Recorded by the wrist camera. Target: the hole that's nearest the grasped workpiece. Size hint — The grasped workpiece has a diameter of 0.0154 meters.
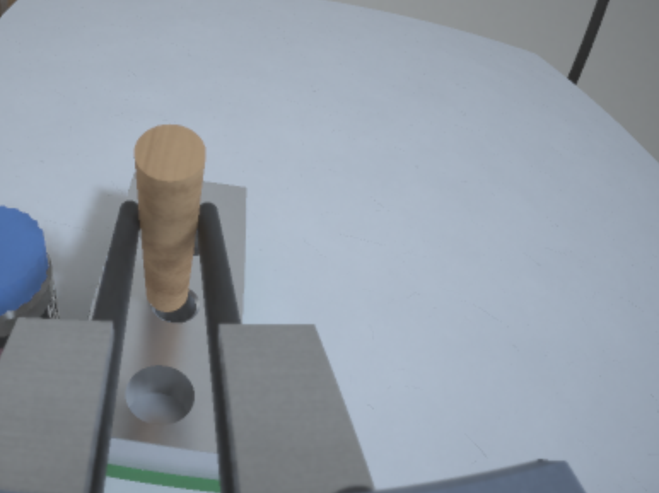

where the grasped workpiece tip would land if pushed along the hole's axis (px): (166, 298)
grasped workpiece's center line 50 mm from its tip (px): (168, 227)
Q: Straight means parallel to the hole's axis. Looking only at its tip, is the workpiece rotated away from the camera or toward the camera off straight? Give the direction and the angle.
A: Away from the camera, 20°
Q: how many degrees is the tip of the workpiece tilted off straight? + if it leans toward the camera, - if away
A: -20°
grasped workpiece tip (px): (166, 292)
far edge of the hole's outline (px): (177, 287)
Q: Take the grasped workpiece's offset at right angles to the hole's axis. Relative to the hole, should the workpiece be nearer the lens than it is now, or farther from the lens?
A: Nearer
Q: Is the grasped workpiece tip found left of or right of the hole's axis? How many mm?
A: left, 3.5 mm
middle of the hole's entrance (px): (175, 303)
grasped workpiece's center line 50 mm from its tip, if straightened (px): (178, 181)
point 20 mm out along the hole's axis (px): (179, 266)
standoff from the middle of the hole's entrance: 3.9 mm
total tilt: 20 deg
